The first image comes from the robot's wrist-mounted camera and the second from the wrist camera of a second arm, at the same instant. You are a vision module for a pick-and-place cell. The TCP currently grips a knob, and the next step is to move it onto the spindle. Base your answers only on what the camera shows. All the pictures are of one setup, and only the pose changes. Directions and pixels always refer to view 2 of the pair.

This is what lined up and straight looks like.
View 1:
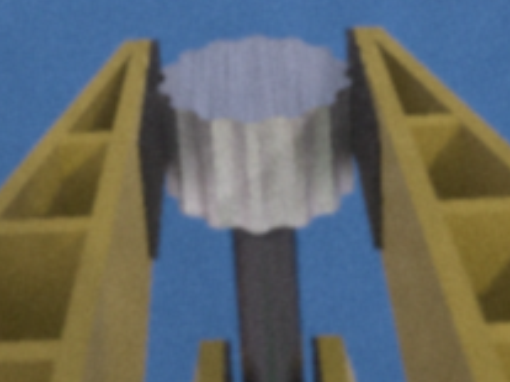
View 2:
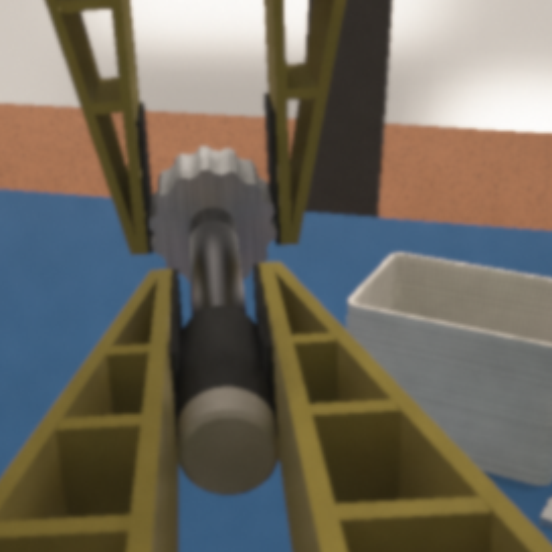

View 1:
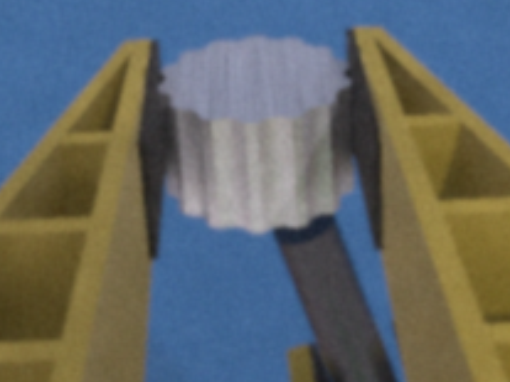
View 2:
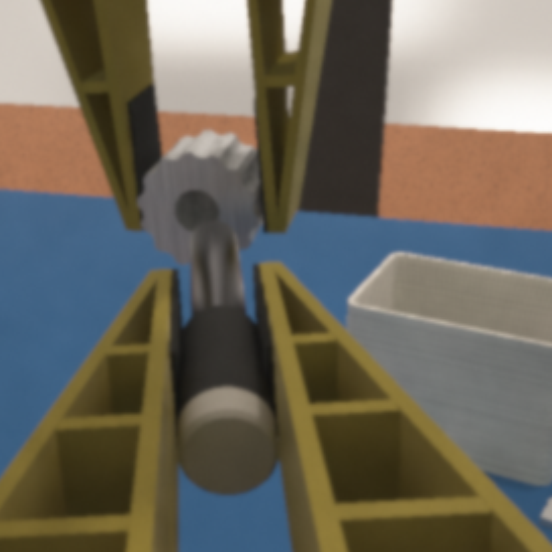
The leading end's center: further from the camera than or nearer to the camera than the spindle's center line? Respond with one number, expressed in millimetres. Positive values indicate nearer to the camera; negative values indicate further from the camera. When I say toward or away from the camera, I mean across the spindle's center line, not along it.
2.2
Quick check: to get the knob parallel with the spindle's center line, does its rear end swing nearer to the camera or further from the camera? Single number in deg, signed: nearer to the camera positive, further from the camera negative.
-0.4
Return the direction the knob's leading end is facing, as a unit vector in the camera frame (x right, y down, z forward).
[-0.30, 0.35, -0.89]

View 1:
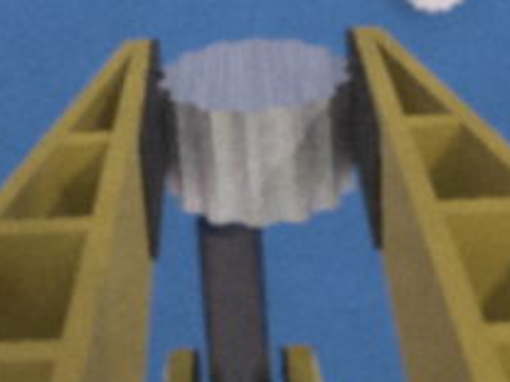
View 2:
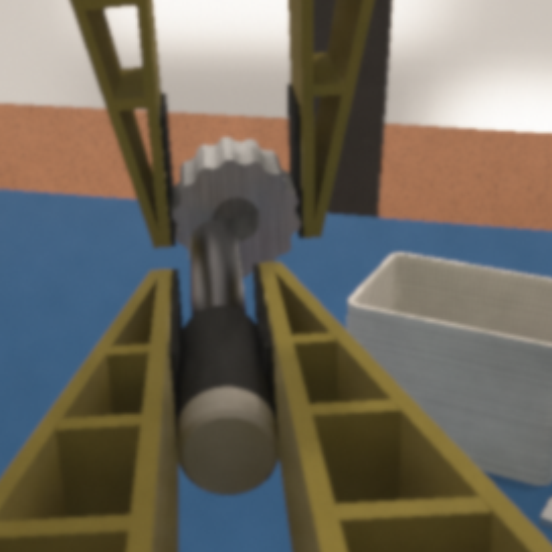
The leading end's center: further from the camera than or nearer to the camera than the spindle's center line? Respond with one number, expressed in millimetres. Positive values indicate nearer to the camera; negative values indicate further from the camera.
1.2
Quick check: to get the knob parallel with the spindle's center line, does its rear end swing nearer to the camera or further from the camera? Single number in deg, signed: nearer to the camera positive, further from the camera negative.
0.2
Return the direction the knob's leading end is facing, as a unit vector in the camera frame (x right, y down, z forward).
[-0.02, 0.34, -0.94]

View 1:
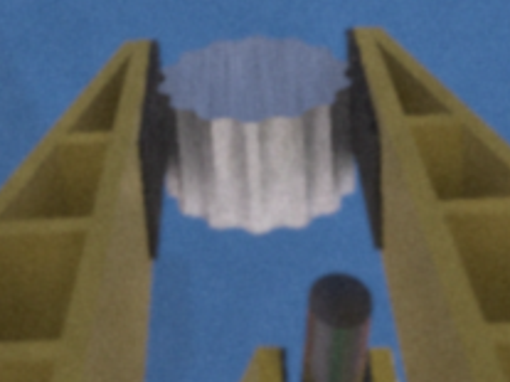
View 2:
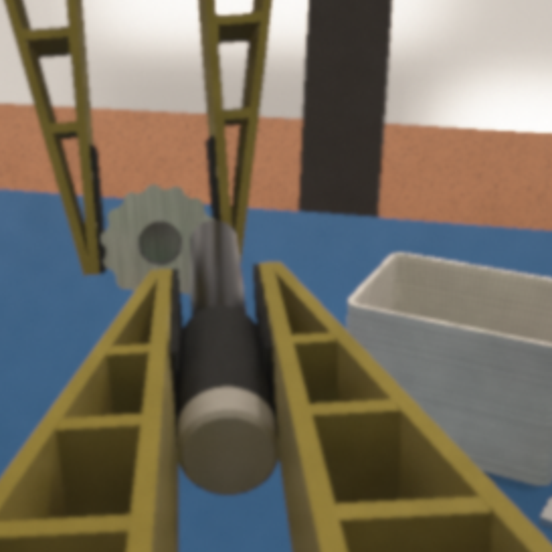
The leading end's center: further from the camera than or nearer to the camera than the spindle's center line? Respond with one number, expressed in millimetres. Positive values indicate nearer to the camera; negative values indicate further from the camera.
-6.8
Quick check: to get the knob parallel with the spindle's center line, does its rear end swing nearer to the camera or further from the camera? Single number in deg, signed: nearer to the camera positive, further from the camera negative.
20.1
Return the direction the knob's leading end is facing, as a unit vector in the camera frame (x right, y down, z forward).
[0.01, 0.00, -1.00]

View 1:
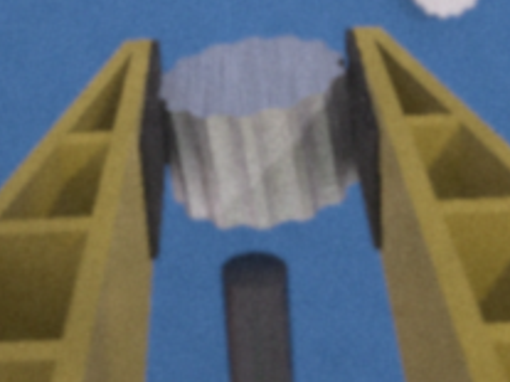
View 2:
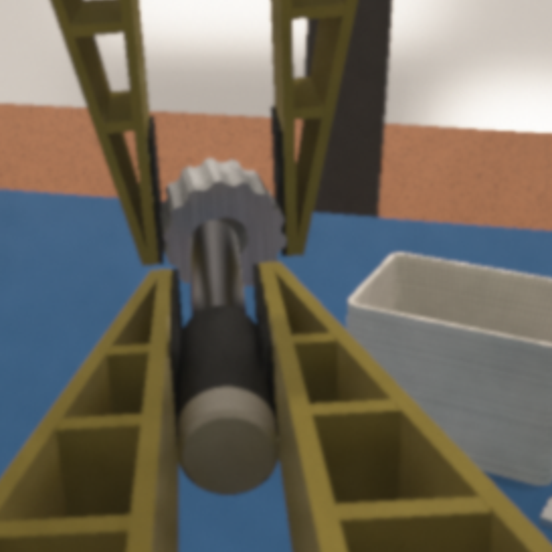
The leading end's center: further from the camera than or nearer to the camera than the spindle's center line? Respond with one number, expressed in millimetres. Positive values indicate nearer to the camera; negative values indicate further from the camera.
-3.7
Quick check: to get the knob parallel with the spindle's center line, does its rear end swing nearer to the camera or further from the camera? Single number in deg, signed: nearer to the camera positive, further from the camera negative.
0.0
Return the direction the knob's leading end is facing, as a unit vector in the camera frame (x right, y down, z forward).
[0.07, 0.33, -0.94]

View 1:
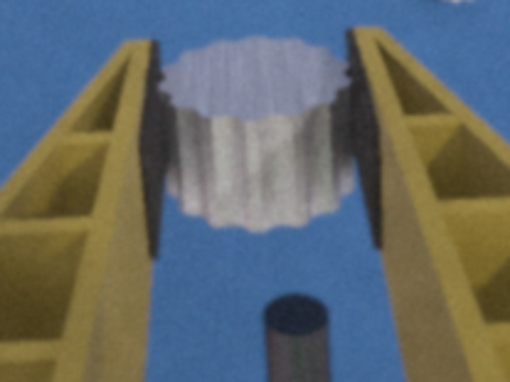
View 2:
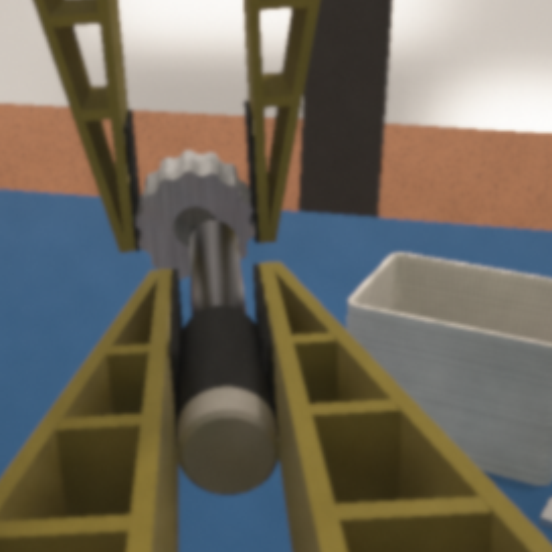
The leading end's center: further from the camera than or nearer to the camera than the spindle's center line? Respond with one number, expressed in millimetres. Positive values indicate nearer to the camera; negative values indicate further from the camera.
-3.8
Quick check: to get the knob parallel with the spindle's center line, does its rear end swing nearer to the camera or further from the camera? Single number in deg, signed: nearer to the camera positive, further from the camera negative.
1.0
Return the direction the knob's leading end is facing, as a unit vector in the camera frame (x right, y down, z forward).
[-0.03, 0.32, -0.95]
